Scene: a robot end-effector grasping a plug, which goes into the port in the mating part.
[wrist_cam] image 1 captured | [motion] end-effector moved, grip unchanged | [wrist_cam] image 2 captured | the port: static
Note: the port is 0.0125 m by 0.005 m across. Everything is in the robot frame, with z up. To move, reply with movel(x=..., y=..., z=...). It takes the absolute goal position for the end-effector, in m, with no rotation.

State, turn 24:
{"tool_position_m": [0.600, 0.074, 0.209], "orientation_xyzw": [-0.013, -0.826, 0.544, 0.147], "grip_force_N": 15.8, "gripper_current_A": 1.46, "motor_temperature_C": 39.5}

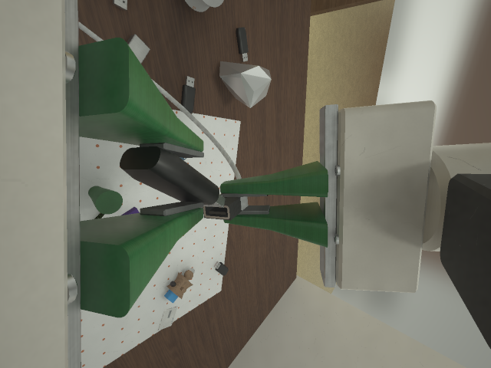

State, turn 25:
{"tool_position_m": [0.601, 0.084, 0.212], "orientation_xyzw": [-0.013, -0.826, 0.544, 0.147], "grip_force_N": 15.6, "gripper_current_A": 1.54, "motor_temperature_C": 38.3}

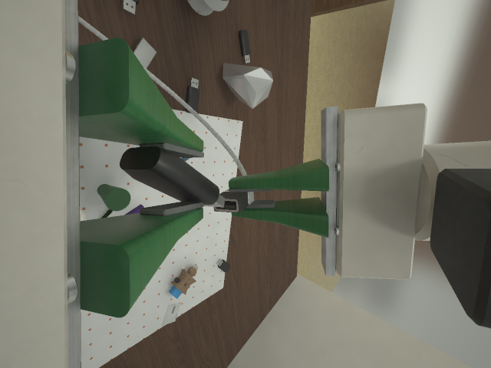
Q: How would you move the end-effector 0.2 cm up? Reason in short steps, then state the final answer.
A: Now at [0.601, 0.084, 0.212]
Move by [0.000, 0.000, 0.002]
x: 0.601 + 0.000 = 0.601
y: 0.084 + 0.000 = 0.084
z: 0.212 + 0.002 = 0.214
Answer: movel(x=0.601, y=0.084, z=0.214)
